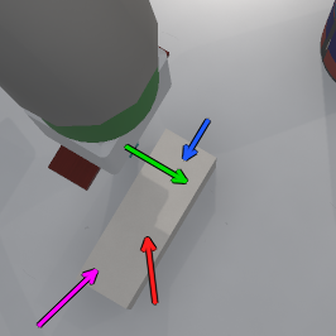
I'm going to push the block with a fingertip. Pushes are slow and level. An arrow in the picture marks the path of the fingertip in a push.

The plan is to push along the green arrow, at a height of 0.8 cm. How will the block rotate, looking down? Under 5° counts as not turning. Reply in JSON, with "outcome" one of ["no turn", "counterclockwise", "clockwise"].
{"outcome": "clockwise"}
